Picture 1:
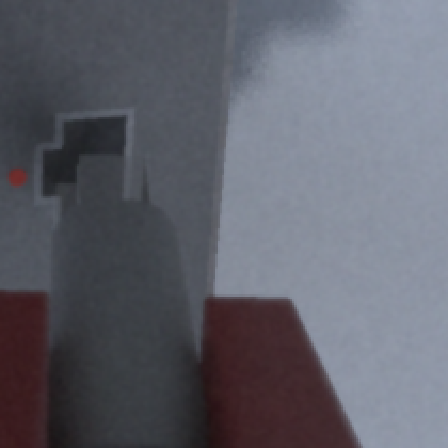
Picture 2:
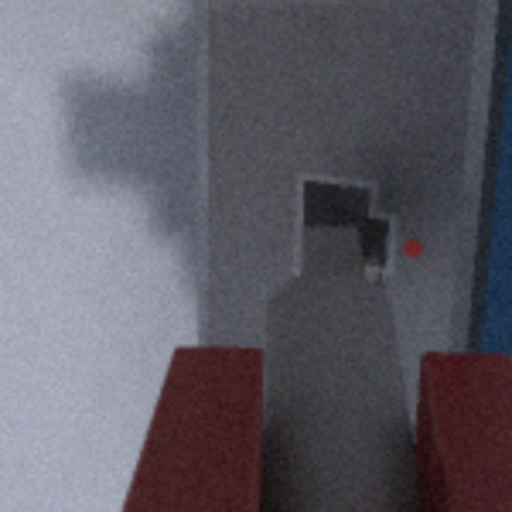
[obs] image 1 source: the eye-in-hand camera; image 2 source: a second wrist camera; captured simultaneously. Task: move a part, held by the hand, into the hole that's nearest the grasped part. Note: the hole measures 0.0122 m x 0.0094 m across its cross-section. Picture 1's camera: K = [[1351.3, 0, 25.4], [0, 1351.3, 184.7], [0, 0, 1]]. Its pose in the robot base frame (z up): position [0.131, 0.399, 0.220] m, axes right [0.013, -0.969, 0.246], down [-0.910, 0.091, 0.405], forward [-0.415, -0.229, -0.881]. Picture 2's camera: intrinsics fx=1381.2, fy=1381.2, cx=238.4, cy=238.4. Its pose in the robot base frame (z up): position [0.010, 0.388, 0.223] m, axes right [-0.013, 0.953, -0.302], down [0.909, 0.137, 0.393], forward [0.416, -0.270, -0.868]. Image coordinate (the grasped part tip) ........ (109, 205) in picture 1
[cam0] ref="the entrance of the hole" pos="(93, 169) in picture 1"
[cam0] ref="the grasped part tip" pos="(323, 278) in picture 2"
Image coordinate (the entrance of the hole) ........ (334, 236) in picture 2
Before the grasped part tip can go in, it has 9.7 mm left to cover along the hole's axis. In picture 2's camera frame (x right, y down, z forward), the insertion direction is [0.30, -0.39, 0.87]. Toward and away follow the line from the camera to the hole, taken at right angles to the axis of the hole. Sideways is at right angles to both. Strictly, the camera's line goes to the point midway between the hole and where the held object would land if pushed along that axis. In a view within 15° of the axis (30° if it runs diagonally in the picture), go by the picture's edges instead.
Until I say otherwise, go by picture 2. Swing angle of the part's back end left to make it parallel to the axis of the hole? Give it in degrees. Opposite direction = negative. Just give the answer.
14.3
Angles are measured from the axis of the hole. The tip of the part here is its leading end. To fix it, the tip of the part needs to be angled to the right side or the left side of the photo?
It needs to be angled to the right side.
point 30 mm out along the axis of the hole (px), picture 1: (189, 301)
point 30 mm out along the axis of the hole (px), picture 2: (252, 369)
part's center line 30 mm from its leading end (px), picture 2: (332, 440)
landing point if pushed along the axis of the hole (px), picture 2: (345, 240)
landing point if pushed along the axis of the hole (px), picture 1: (82, 168)
